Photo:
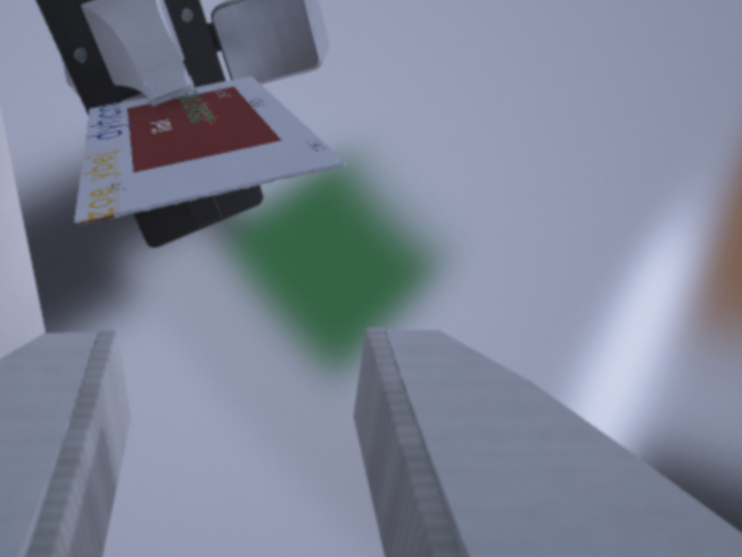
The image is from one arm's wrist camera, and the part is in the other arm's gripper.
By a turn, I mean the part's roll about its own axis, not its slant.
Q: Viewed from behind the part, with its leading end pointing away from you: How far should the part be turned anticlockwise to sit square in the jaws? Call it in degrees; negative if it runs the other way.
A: -9

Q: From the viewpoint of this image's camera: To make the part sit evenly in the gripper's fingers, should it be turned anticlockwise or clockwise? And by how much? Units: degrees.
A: 9° anticlockwise
